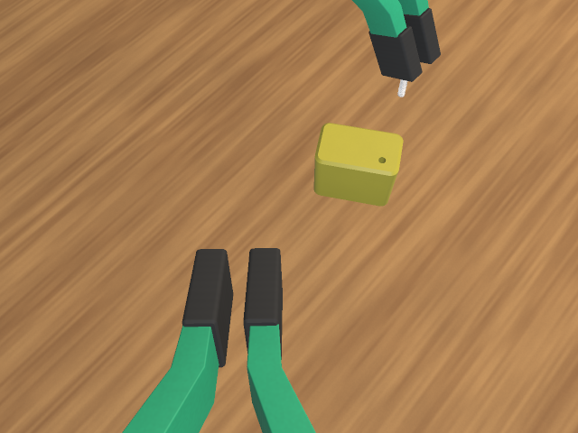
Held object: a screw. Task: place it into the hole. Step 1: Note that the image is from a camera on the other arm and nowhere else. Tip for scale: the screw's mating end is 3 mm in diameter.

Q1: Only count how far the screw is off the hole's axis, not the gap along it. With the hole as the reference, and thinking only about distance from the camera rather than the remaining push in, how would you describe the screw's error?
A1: Closer to the camera than the target

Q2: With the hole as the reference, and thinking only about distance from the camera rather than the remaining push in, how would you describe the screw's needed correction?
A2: Further from the camera
